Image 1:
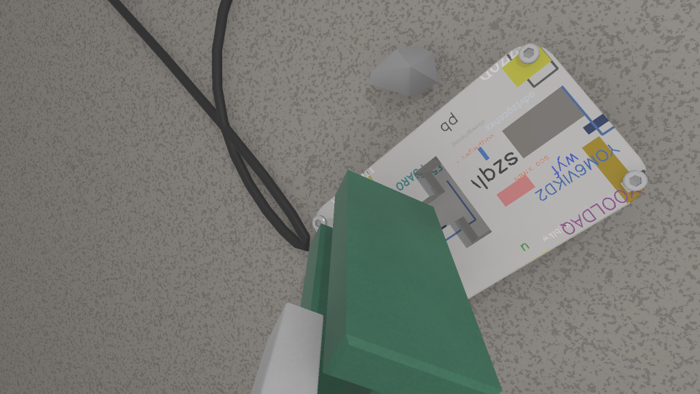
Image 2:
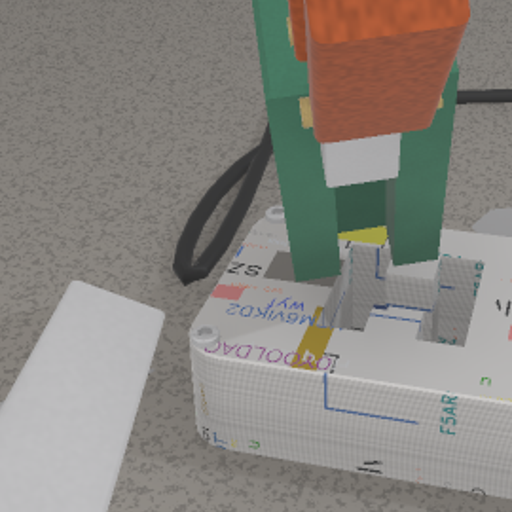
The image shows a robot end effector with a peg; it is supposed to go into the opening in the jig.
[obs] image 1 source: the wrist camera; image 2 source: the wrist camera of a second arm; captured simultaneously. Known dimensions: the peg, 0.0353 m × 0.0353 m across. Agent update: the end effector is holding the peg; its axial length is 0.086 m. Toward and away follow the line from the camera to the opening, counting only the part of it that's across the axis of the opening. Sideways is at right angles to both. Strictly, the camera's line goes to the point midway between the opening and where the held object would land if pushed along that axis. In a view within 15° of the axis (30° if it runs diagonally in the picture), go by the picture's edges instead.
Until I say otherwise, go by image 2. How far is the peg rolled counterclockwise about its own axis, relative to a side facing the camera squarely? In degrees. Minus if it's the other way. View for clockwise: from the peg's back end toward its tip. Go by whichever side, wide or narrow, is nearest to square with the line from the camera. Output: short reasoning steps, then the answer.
Across its tip, its midline runs from x=291, y=218 to x=419, y=199
Square to the camera, that would run from x=291, y=211 to x=420, y=206
So it's rolled about 7° counterclockwise
Final answer: 7
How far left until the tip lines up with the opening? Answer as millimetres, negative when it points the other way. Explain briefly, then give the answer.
Tip at x=356, y=208, opening at x=404, y=291
Gap along the axis ≈ 16.2 mm
Pushed straight in, it lands at x=356, y=262
Its miss has a component of 48.3 px left
Scale that way ≈ 3.92 px/mm
Offset = 48.3 / 3.92 = 12.3 mm
Final answer: -12.3
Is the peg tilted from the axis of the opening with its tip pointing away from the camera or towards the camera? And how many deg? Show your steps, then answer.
If it were straight, the peg would be seen about 59° from end-on
It's seen about 26° from end-on
Its back end leans 59 - 26 = 33° towards the camera, so its tip points away from the camera
Final answer: away, 33°
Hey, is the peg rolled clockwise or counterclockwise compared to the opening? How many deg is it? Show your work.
Across its tip, its midline runs from x=291, y=218 to x=419, y=199
Matched to the opening, that would run from x=293, y=195 to x=419, y=222
So it's rolled about 23° counterclockwise
Final answer: counterclockwise, 23°
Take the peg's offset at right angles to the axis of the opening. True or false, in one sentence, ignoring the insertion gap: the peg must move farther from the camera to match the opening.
False, it must not move farther from the camera.
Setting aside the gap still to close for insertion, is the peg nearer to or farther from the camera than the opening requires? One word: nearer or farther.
farther
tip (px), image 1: x=370, y=225
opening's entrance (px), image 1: x=426, y=219
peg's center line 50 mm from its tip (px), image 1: x=377, y=311
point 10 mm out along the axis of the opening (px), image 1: x=419, y=222
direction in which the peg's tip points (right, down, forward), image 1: [0.00, -0.43, 0.90]
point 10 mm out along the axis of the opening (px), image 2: x=404, y=258
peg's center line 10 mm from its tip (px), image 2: x=355, y=190
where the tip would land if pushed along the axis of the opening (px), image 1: x=385, y=219
